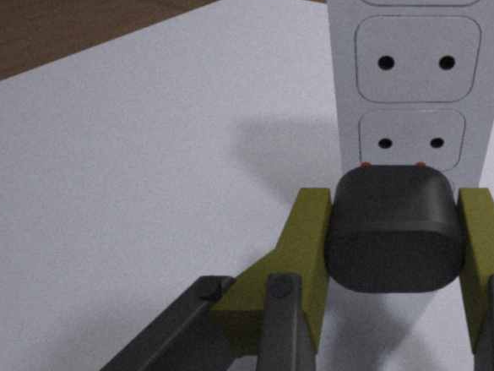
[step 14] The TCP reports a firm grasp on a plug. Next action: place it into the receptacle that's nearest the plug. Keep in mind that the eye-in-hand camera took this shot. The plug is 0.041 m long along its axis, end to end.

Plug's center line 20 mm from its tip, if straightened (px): (395,213)
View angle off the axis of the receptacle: 42°

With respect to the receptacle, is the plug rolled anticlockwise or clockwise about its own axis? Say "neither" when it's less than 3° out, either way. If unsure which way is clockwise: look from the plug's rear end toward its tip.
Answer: neither
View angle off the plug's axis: 36°

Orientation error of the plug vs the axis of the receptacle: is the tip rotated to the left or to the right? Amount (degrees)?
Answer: Right, 1°
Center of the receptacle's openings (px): (411,143)

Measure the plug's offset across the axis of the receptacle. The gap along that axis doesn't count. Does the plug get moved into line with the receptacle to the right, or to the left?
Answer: right

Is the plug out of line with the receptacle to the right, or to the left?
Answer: left

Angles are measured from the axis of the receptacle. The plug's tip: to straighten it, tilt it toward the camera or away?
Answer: Toward, by 9°.

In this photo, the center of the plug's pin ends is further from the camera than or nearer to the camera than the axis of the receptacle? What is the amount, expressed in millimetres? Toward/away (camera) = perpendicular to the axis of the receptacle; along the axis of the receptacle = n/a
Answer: Further, 2.6 mm

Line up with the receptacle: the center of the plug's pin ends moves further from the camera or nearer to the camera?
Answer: Nearer
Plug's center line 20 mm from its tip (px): (393,205)
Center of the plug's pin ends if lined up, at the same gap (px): (413,159)
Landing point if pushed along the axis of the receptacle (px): (392,150)
